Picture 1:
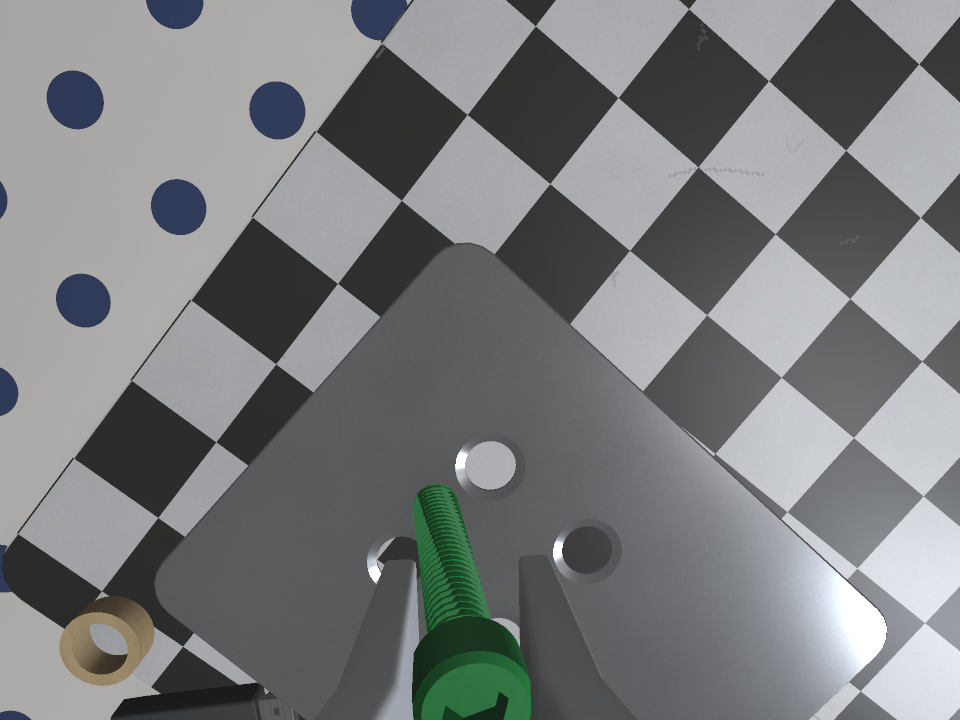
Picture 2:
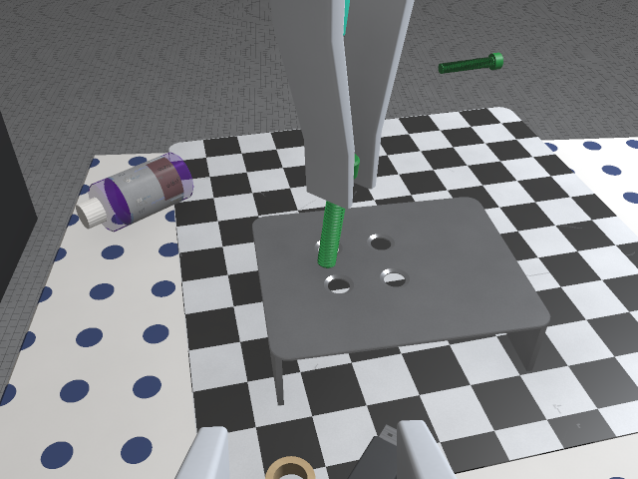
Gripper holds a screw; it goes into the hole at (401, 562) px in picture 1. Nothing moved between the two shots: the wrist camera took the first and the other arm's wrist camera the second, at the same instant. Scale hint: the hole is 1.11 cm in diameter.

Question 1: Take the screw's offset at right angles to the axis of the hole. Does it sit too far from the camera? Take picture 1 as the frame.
No.
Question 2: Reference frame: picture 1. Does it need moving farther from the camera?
Yes.
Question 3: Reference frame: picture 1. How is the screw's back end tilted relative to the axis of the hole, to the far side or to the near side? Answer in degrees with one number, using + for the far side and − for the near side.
2
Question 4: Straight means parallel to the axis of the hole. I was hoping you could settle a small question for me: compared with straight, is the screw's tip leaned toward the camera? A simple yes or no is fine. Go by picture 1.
Yes
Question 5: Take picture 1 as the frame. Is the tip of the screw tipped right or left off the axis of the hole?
Left
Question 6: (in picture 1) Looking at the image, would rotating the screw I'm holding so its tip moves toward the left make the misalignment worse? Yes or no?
Yes
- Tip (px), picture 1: (435, 504)
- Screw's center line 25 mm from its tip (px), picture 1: (446, 562)
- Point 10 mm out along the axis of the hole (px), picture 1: (397, 584)
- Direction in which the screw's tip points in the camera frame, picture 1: [-0.13, -0.21, 0.97]
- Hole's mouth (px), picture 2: (338, 284)
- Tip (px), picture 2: (326, 262)
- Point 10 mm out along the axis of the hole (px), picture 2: (339, 269)
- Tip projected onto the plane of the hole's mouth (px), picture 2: (326, 265)
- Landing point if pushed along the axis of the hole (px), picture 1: (435, 501)
